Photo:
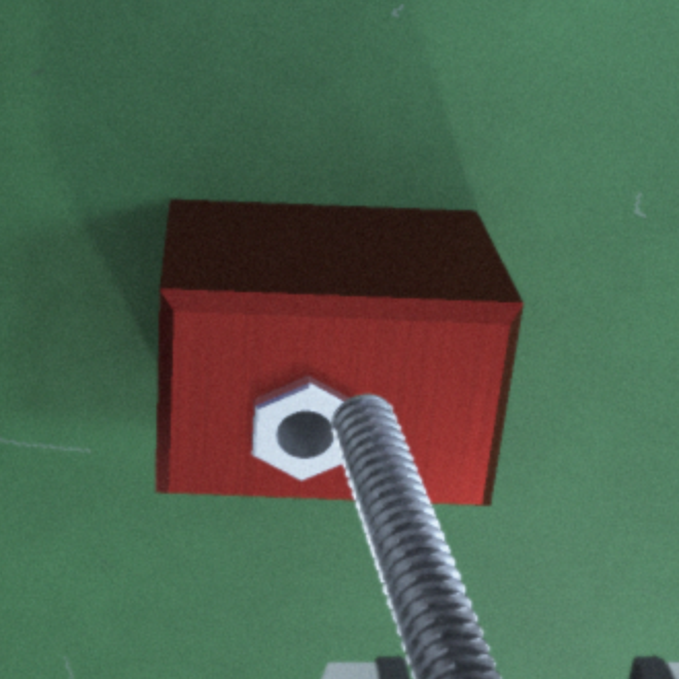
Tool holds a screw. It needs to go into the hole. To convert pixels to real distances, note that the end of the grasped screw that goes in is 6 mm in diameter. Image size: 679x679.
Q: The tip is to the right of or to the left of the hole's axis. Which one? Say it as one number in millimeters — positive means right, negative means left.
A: 6.2
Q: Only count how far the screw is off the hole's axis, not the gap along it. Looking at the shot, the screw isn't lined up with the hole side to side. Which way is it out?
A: Right
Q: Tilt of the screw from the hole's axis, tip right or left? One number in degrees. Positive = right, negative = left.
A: -7
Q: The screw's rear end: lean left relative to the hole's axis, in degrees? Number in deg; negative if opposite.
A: -7
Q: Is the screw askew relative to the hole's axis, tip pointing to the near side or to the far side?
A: Near side
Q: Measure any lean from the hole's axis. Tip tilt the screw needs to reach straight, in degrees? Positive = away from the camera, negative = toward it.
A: +7°
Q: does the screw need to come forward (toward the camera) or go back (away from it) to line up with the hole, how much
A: back, 24.3 mm
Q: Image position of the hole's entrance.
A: [305, 434]
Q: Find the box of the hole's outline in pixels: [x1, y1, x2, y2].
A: [276, 410, 334, 458]
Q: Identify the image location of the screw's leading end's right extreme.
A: [391, 410]
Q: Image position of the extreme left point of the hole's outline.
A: [276, 438]
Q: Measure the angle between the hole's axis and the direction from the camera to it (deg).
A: 39
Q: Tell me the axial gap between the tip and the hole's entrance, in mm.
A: 28.7
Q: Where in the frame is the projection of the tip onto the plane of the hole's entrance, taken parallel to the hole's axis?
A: [331, 262]
